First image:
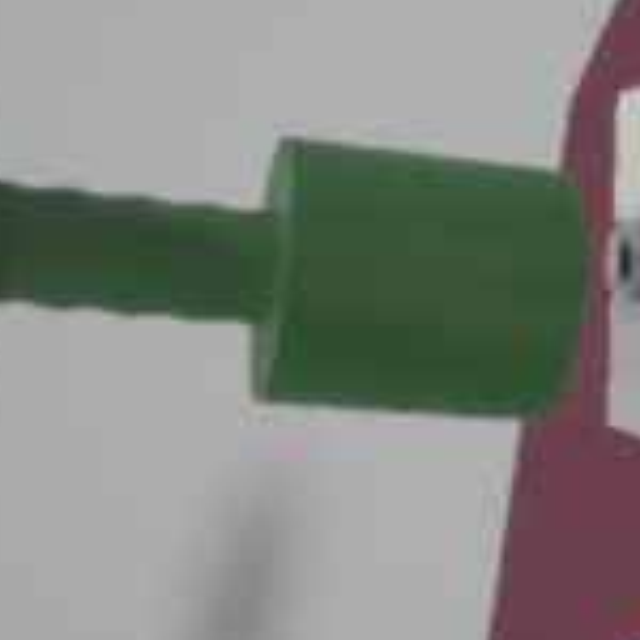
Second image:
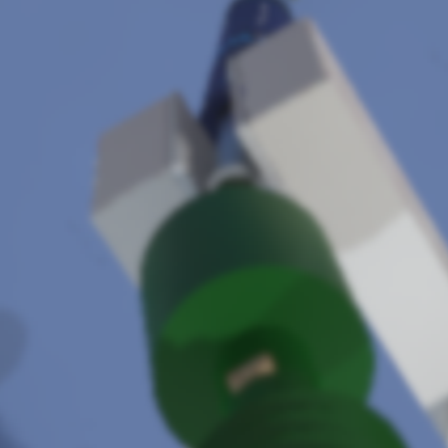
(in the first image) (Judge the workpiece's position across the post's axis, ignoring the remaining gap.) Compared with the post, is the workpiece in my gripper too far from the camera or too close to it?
It's too close to the camera.

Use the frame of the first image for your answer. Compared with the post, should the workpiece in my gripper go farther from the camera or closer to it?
It should go farther from the camera.

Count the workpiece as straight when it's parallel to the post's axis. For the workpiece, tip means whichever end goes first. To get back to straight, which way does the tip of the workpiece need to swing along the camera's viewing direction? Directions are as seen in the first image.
Toward the camera

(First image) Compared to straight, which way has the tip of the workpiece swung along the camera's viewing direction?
Away from the camera

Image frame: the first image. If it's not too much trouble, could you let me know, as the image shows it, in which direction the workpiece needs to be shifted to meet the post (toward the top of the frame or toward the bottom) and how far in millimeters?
Toward the top of the frame, 2.8 mm

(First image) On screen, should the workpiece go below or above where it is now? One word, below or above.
above

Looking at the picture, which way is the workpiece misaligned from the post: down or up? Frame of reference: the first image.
Down

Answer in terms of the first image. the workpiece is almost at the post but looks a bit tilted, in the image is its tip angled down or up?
its tip is angled down.
